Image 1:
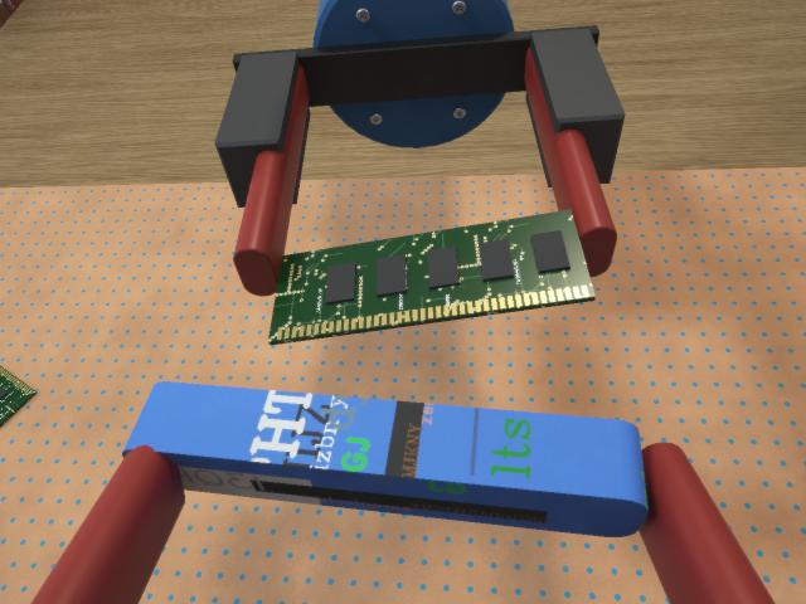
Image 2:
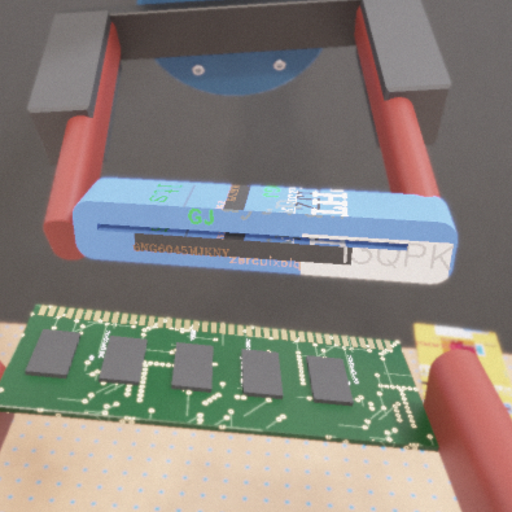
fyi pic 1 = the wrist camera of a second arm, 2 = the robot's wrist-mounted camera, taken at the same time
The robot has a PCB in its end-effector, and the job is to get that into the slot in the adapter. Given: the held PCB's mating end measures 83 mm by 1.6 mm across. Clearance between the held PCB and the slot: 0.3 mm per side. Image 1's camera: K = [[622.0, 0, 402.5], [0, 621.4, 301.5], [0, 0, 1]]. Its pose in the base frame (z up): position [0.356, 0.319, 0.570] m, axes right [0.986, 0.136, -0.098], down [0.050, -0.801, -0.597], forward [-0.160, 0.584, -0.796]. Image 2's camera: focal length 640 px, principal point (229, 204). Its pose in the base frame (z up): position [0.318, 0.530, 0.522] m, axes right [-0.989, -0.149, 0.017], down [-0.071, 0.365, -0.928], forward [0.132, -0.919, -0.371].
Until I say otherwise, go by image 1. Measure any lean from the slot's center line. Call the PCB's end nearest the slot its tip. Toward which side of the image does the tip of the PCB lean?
Right

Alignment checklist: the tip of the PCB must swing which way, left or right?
left

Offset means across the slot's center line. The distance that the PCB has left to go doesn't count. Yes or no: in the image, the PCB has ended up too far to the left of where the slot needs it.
No

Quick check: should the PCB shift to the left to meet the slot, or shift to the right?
It should shift to the left.

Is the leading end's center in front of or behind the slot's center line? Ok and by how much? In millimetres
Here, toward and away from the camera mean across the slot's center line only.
5.8 mm behind

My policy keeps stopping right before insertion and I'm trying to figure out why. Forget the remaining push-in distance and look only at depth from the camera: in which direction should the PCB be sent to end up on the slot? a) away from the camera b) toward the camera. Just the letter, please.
b

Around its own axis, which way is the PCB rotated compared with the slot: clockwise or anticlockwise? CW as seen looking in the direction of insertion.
Clockwise

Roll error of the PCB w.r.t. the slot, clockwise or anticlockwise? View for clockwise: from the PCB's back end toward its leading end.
Clockwise

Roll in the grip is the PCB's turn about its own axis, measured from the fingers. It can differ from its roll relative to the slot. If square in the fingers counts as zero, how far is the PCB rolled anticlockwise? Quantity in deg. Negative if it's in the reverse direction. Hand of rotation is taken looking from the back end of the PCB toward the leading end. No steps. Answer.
-8

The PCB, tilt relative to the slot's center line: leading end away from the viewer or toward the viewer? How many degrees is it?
1° toward

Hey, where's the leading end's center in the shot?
(425, 322)

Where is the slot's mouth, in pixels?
(395, 419)

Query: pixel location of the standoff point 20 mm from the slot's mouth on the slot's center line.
(408, 344)

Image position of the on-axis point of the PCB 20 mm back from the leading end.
(423, 264)

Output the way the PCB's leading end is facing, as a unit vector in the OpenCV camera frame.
[0.01, 0.76, -0.65]

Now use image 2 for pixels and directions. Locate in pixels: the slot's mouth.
(247, 237)

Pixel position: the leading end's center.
(220, 325)

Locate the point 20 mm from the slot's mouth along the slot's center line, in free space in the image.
(236, 276)

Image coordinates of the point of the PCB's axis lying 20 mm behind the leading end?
(219, 385)

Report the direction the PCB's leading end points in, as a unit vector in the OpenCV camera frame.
[0.00, -0.43, 0.90]

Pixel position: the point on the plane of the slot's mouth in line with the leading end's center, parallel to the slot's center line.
(238, 256)

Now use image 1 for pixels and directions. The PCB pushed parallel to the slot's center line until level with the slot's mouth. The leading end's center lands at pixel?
(408, 435)
